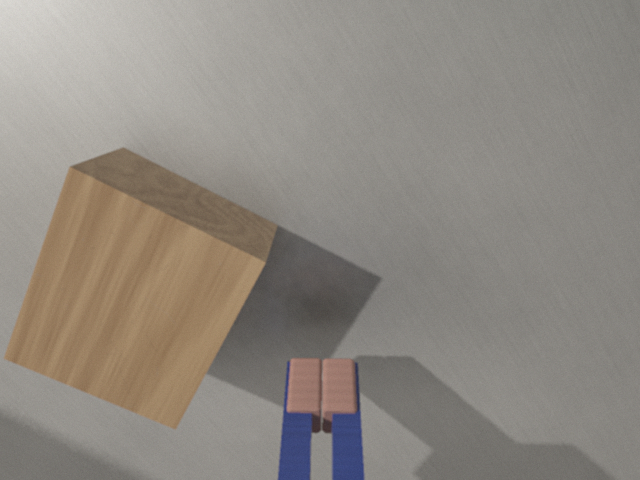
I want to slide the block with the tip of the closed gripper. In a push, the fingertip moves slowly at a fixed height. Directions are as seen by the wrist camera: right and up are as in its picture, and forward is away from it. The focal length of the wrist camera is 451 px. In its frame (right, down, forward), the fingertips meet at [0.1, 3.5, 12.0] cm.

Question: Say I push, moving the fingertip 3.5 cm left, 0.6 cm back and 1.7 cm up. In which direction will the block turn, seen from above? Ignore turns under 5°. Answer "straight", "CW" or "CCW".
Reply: straight
